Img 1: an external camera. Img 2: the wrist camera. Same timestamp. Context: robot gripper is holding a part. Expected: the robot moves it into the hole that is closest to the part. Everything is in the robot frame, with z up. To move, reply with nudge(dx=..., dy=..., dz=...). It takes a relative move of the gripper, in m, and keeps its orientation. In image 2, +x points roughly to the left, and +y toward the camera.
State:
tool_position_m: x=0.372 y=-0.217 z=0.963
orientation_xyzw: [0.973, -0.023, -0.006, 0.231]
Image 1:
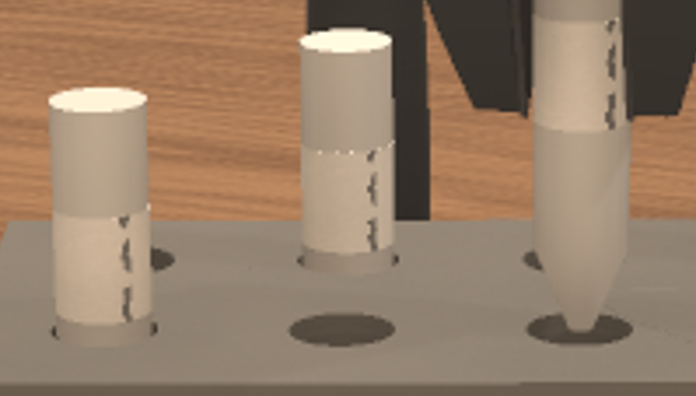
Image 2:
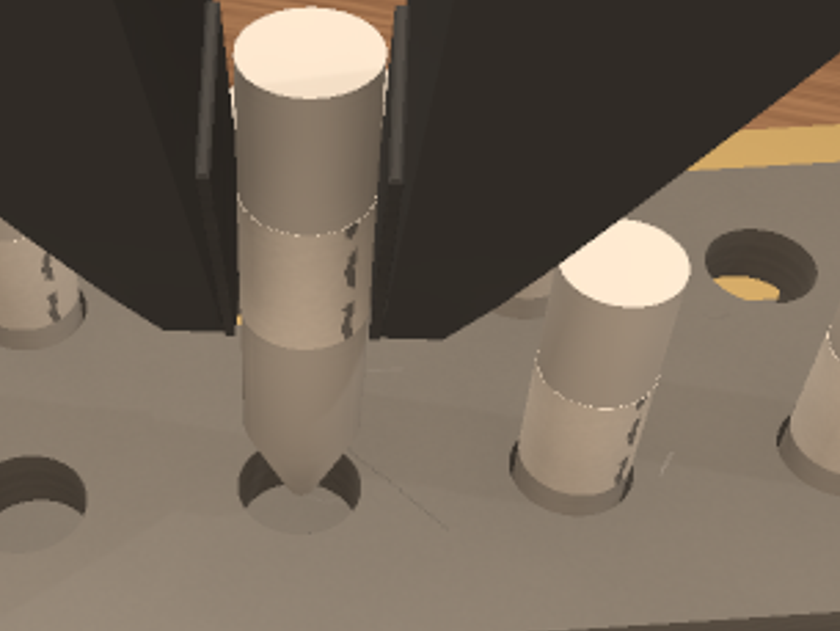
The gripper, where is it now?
x=0.372 y=-0.217 z=0.963

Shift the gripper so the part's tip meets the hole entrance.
nudge(dx=0.000, dy=0.000, dz=0.000)
